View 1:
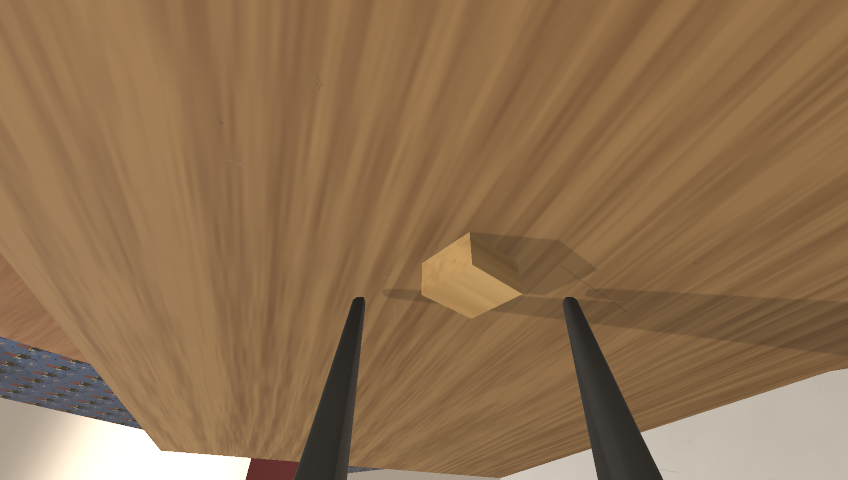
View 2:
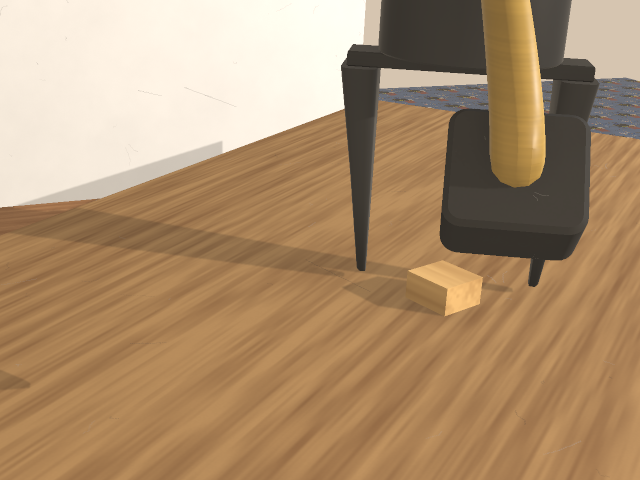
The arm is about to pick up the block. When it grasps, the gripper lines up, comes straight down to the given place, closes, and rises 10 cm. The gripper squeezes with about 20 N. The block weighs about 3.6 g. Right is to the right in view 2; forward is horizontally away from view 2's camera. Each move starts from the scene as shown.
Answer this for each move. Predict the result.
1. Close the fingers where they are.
It slips out as the fingers close.
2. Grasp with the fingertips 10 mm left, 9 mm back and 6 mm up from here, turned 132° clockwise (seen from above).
It's held firmly, and lifts cleanly.
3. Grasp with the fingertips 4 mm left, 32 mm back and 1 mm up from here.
A finger catches its edge, and pushes it aside.
